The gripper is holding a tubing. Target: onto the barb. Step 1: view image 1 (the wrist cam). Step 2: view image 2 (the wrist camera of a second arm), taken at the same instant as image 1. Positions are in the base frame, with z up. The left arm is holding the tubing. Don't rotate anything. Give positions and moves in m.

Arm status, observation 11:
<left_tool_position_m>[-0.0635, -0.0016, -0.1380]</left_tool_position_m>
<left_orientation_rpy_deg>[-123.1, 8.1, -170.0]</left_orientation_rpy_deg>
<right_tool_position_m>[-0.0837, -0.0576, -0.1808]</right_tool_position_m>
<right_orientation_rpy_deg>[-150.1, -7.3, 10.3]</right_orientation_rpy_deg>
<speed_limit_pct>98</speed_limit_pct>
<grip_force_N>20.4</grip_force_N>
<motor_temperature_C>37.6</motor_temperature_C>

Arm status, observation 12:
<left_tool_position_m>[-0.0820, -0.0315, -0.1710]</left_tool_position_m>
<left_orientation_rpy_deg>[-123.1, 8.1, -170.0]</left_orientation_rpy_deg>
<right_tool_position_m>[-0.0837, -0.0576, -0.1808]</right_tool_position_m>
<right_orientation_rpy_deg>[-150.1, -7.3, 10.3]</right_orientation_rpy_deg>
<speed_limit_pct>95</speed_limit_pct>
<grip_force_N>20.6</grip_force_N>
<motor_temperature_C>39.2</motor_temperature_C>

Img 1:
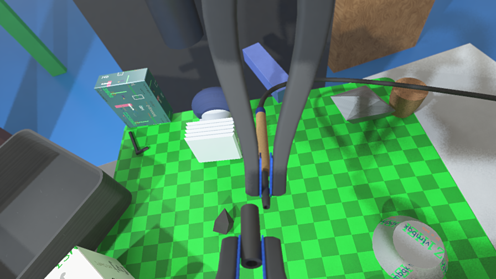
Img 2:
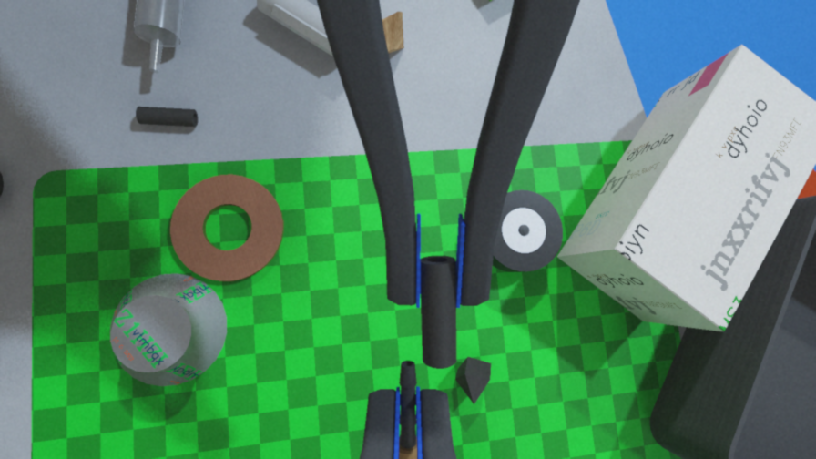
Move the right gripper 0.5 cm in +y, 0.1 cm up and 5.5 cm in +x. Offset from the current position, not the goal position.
[0.0550, 0.0050, 0.0010]

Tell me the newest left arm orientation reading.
[-123.1, 8.1, -170.0]

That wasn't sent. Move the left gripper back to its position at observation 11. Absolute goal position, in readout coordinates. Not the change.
[-0.0635, -0.0016, -0.1380]
